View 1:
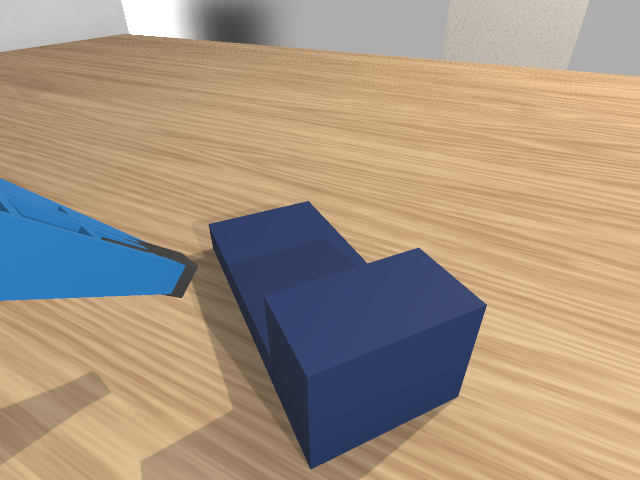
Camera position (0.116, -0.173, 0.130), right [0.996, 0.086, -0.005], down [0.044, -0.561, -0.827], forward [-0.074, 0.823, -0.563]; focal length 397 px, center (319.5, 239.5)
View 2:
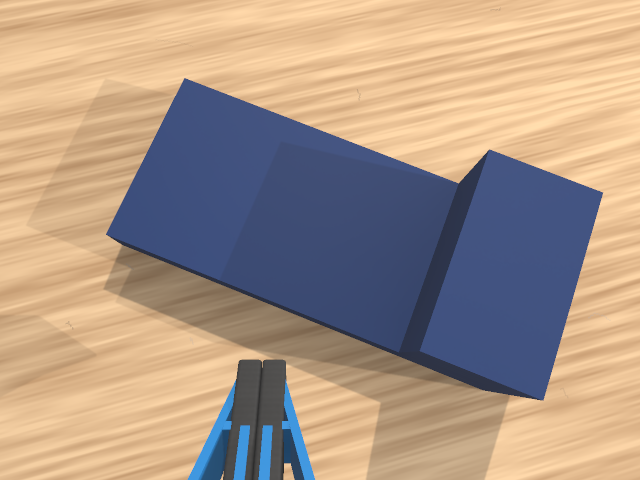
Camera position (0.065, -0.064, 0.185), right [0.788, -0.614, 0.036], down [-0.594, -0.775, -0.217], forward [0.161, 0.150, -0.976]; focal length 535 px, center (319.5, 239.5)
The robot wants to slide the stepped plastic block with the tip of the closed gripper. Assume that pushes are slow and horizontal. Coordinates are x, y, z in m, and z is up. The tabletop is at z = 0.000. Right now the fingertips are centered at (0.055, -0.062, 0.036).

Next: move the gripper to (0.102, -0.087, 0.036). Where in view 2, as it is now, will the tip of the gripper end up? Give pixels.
(457, 341)

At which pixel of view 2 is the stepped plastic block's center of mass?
(378, 245)

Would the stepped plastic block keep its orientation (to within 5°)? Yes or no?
No
